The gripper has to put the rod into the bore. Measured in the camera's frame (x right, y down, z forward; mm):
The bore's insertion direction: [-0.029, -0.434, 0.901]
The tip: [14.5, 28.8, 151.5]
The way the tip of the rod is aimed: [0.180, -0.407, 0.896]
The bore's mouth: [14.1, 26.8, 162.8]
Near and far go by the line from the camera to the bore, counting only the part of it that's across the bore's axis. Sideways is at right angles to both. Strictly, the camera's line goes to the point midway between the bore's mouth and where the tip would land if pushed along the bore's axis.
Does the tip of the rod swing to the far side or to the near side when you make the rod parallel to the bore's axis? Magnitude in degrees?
4° to the near side
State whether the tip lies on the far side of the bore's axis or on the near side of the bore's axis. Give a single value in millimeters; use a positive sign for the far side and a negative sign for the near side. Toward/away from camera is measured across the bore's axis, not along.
-3.0
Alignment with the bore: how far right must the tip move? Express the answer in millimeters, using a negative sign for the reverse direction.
-0.7
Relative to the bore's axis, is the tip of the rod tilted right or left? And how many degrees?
12° right
